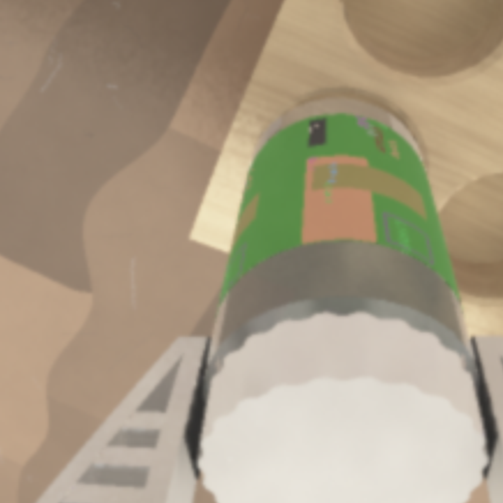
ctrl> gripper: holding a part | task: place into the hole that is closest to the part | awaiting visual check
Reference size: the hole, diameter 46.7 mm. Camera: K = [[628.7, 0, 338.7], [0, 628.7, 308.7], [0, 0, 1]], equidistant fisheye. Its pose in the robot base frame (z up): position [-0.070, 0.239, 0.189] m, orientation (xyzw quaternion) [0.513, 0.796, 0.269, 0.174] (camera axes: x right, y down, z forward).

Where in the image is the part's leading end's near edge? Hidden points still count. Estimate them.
(336, 102)
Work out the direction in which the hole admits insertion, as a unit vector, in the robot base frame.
[0.00, 0.00, -1.00]
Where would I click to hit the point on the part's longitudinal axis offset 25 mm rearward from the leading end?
(337, 229)
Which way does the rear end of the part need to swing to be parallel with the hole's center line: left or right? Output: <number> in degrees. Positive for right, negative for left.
-1
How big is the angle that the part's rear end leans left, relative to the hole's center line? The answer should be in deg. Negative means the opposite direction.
-1
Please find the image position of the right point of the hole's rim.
(421, 172)
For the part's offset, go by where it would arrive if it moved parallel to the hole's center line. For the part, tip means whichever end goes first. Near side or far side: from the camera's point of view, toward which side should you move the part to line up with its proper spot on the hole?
Far side
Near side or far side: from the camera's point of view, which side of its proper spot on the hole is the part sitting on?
Near side
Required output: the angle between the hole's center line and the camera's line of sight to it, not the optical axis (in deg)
25
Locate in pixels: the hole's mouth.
(340, 171)
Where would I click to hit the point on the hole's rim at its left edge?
(258, 172)
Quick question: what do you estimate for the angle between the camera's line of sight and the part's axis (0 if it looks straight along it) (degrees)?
28
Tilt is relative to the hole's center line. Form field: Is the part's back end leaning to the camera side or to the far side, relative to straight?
The back end leans 3° to the far side.
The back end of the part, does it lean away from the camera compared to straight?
Yes
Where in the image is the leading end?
(336, 176)
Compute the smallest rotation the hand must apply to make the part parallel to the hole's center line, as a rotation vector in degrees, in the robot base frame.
[2, -2, 0]
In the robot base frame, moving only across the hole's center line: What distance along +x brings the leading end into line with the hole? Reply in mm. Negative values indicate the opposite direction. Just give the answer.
6
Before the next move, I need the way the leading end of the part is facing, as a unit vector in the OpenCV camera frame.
[-0.01, -0.65, 0.76]
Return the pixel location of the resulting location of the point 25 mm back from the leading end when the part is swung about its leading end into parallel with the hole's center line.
(336, 224)
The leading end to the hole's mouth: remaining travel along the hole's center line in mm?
17 mm
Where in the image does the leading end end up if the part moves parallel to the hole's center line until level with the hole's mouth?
(336, 150)
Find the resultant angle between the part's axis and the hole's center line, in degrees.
3
